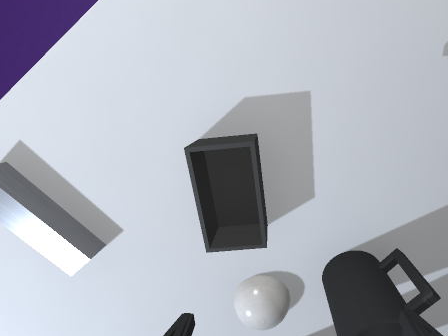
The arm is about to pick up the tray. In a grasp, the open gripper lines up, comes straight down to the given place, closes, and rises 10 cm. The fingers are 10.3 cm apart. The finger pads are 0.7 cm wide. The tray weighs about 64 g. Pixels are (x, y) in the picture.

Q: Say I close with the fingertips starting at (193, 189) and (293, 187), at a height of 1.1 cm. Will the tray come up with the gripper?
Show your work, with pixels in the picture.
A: Way in: clear.
The fingers overlap it by 3.5 cm from their tips.
Width at the pads: 5.9 cm
Once gripped, the pads press on it head-on.
Weight: about 64 g
Center of mass: (232, 190), 0.1 cm horizontally from the middle of where it's gripped
The pads can hold that.
Answer: Yes.
